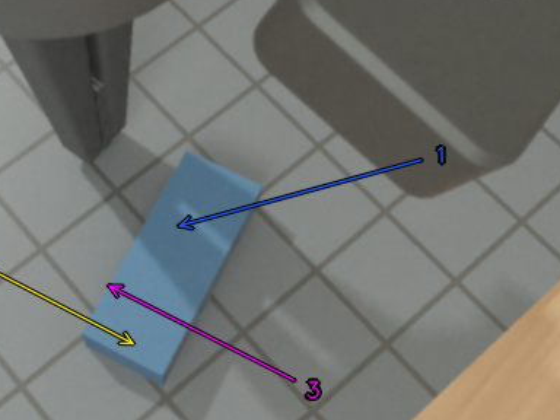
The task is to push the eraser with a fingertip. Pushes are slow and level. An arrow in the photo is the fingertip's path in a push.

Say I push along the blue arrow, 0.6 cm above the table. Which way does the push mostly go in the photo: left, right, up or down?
left

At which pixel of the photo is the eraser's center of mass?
(175, 265)

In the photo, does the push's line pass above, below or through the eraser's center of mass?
Above it

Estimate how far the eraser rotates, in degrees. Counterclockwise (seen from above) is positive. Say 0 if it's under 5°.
38
